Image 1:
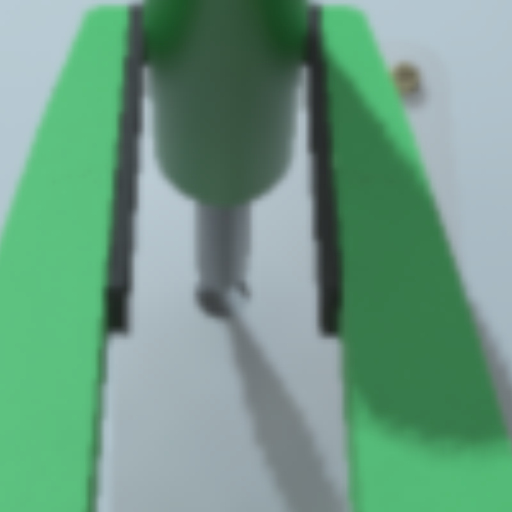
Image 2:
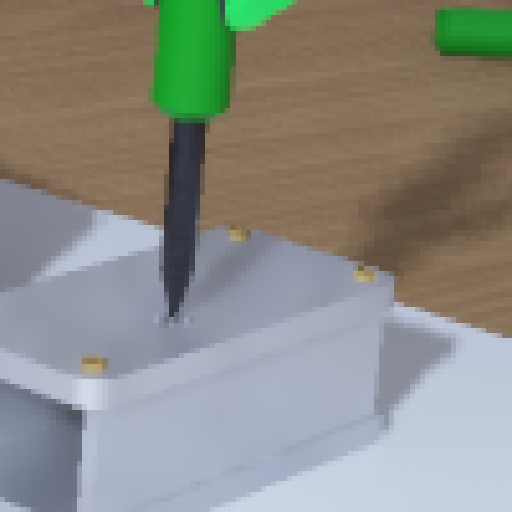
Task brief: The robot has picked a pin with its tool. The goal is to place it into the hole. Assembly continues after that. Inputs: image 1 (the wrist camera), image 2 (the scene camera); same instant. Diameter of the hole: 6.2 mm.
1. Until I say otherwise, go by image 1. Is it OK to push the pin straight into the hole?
Yes. It's lined up and straight, so slide it straight in.
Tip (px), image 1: [221, 293]
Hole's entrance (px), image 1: [222, 294]
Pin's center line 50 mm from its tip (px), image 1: [224, 77]
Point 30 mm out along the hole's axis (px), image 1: [223, 179]
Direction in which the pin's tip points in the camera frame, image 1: [-0.02, 0.50, 0.87]
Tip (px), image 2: [173, 319]
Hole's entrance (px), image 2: [173, 319]
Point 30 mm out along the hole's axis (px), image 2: [187, 147]
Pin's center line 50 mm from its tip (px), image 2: [197, 29]
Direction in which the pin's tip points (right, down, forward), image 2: [-0.09, 0.97, 0.22]
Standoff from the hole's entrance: 0.2 mm
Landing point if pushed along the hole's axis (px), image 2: [173, 320]
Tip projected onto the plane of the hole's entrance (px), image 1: [221, 293]
